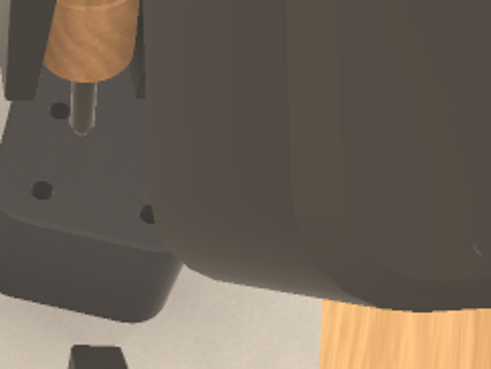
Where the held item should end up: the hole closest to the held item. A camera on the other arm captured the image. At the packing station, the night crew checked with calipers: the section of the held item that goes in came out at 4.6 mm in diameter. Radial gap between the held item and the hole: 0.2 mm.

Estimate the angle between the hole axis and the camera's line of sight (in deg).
39.0°
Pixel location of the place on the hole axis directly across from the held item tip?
(57, 128)
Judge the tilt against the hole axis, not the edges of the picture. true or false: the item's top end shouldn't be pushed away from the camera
false
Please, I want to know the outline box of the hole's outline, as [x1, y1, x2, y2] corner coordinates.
[30, 181, 54, 200]
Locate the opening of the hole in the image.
(42, 190)
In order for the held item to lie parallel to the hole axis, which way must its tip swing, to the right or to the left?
Left
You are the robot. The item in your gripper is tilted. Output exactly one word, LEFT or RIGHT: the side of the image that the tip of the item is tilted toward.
RIGHT
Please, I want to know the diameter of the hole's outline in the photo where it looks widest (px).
24 px
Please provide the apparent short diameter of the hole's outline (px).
19 px
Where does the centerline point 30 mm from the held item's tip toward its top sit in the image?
(88, 15)
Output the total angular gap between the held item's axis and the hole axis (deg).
8.5°
